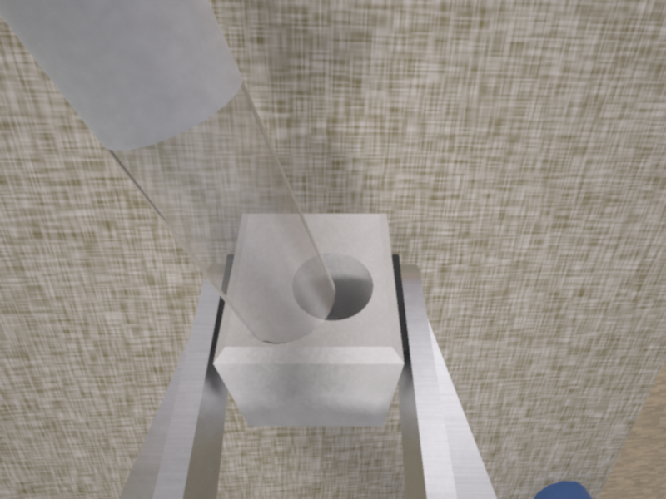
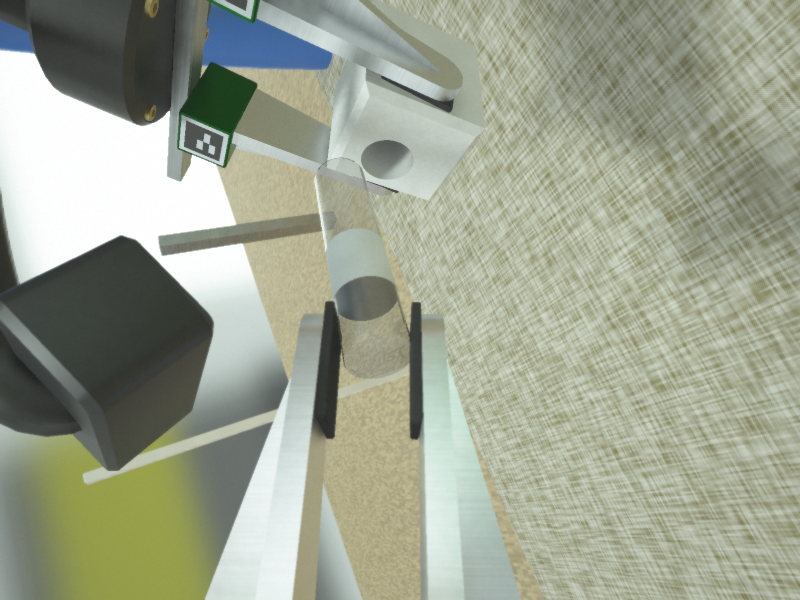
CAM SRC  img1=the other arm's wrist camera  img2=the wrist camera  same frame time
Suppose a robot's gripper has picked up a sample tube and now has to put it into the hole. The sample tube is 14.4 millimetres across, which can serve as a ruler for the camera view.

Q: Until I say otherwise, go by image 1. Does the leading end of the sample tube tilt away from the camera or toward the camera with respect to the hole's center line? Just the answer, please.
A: Toward

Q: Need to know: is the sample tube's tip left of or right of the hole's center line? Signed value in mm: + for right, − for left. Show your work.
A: Leading end at [291, 305], hole at [332, 284]
Gap along the axis ≈ 20.3 mm
Pushed straight in, it lands at [299, 360]
Its miss has a component of 37.3 px left
Scale that way ≈ 4.95 px/mm
Offset = 37.3 / 4.95 = 7.5 mm
Answer: -7.5

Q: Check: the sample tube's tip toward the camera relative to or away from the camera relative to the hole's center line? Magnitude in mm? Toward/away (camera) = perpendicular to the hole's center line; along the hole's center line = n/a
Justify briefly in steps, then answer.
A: Image 1: leading end at [291, 305], hole at [332, 284]
Image 2: leading end at [339, 178], hole at [387, 160]
Let g be the gap along the axis, d the offset away from image 1's camera, and s the offset to the right in image 1
s ≈ -7.5 mm
In image 1 it looks -3.0 mm out along the axis: 0.56 g + 0.83 d + 0.06 s = -3.0
In image 2 it looks -13.7 mm across the axis (right is positive): 0.95 d - 0.3 s = -13.7
Solving: g = 20.3 mm, d = -16.8 mm
Answer: 16.8 mm toward
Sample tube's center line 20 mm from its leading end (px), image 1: [230, 204]
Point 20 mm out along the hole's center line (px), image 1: [332, 221]
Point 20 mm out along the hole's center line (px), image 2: [386, 207]
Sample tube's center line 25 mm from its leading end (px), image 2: [351, 232]
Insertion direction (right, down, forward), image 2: [0.01, -0.87, 0.50]
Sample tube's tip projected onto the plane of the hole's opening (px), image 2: [343, 129]
